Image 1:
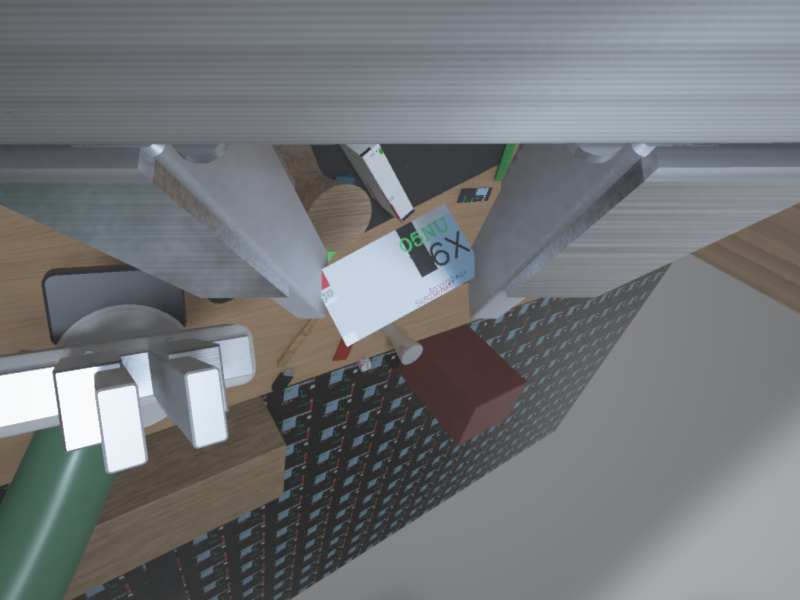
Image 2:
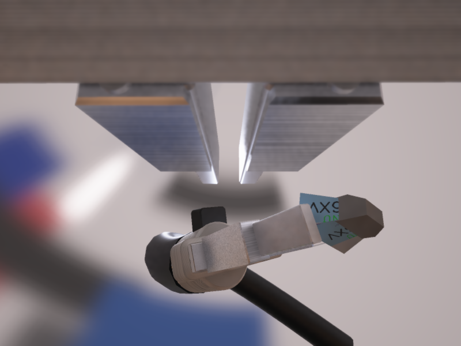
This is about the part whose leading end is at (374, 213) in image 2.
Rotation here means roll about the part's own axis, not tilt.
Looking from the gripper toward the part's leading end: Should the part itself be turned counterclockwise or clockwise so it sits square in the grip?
clockwise
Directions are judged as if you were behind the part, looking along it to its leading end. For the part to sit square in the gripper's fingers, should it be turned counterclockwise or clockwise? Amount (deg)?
clockwise, 29°
